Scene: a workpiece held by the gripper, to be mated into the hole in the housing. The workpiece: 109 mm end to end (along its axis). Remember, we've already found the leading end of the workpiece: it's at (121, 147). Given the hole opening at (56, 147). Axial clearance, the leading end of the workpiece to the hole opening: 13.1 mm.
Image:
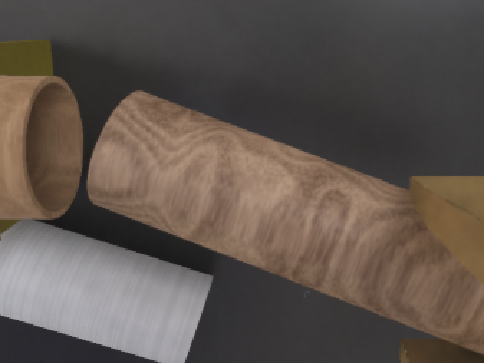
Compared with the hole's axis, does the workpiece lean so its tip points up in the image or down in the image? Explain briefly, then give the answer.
Tip at (121, 147)
50 mm back along its center line: (342, 231)
If it were straight, that would be at (356, 148)
The difference has a component of 81.7 px down in the image
At about 4.74 px/mm, that's 81.7 / 4.74 = 17.2 mm
Its rear end leans asin(17.2 / 50) = 20° that way, so its tip points up in the image
So: up
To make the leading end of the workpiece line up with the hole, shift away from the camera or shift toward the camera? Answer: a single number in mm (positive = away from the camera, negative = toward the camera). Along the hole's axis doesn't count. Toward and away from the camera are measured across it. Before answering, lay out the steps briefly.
Tip at (121, 147), hole at (56, 147)
Gap along the axis ≈ 13.1 mm
Pushed straight in, it lands at (59, 147)
Its miss has a component of 2.6 px away from the camera
Scale that way ≈ 2.01 px/mm
Offset = 2.6 / 2.01 = 1.3 mm
So: -1.3
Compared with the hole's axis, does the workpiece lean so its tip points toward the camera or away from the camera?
away
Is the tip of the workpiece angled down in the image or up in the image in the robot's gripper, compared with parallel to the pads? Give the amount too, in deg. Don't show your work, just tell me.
up, 18 deg
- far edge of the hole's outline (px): (81, 147)
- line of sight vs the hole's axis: 67 deg
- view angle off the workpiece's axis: 70 deg
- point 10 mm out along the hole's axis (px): (104, 147)
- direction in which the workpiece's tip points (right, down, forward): [-0.94, -0.35, 0.06]
